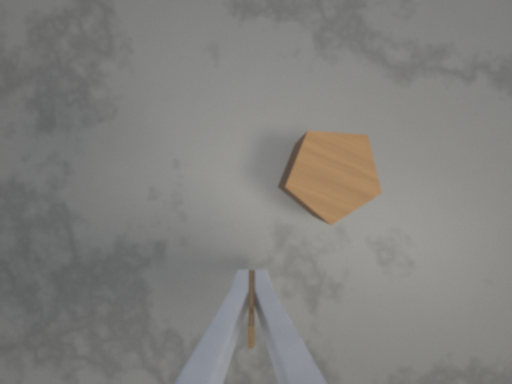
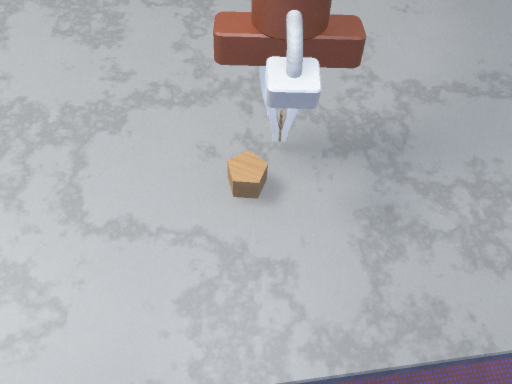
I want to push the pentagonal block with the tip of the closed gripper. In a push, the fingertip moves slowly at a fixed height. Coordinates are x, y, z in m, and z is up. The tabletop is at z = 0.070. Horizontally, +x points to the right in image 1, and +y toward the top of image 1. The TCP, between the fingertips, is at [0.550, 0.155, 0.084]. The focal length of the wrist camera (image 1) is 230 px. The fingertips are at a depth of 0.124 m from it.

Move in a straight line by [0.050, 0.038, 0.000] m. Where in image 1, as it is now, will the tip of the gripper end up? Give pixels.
[345, 206]

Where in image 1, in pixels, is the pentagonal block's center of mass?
[324, 175]

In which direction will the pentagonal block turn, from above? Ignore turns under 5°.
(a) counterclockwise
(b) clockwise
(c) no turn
a

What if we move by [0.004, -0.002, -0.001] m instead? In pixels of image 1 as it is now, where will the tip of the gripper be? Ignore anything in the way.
[259, 280]

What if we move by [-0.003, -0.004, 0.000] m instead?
[246, 285]

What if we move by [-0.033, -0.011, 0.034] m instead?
[167, 340]

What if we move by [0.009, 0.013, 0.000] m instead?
[267, 253]
